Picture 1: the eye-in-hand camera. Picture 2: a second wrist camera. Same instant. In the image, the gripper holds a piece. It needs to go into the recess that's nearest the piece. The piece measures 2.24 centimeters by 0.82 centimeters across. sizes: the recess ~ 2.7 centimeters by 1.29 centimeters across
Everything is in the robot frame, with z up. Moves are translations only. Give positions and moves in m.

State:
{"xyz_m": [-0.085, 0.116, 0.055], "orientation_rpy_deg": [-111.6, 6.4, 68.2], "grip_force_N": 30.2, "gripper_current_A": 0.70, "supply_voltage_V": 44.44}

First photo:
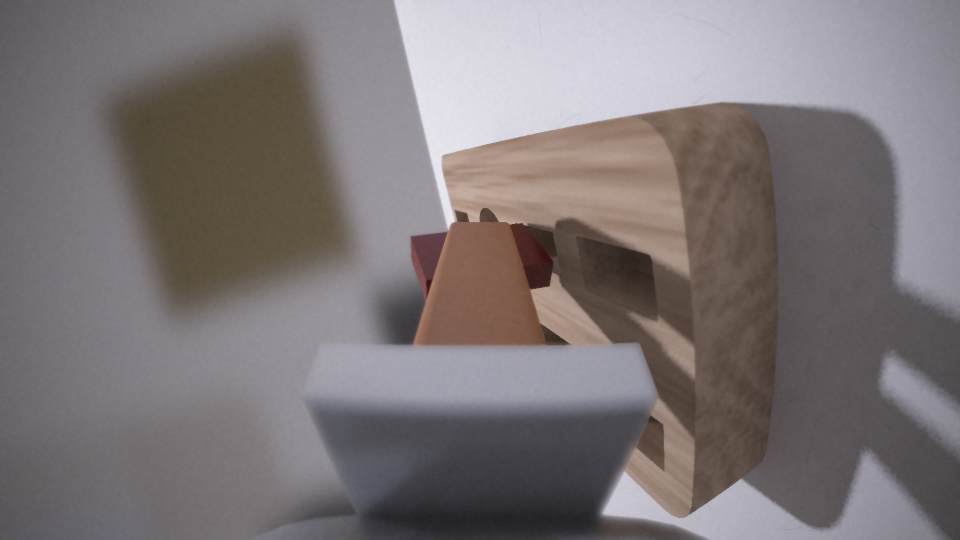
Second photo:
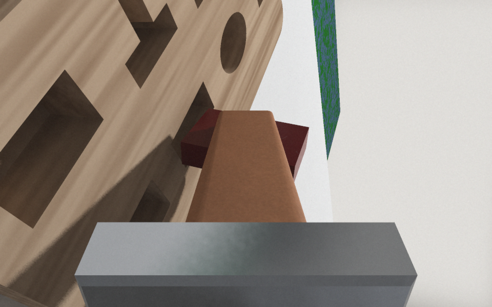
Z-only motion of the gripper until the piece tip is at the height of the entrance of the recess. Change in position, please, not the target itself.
[0.000, 0.000, -0.003]
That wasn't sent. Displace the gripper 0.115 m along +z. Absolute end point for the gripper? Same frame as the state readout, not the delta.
[-0.085, 0.116, 0.170]
